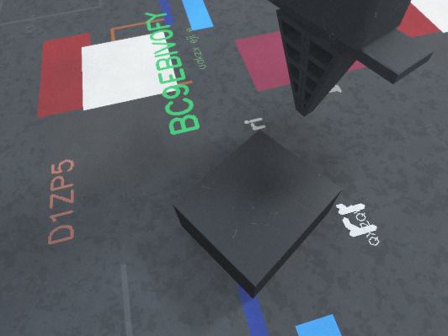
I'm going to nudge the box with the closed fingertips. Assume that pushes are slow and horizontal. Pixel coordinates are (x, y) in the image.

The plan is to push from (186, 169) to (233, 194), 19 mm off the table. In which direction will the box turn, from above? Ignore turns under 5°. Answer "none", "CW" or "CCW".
none
